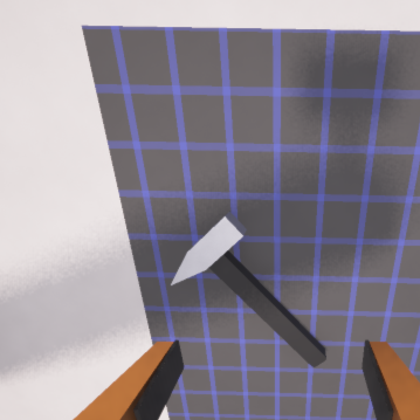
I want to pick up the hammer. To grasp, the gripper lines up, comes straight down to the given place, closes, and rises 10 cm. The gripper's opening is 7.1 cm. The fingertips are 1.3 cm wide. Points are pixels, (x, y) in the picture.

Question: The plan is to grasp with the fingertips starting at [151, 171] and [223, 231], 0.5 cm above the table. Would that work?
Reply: No
